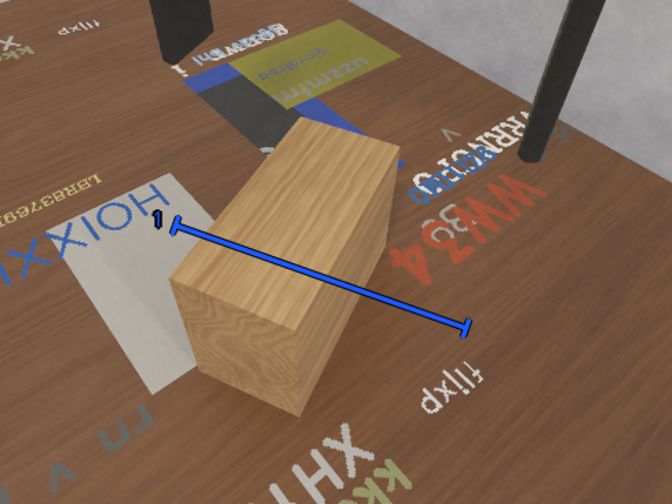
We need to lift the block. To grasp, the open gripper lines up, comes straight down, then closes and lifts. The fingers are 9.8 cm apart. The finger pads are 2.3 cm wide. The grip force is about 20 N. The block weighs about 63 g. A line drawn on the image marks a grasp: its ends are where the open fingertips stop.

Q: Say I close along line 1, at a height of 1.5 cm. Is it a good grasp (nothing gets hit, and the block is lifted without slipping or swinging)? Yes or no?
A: Yes
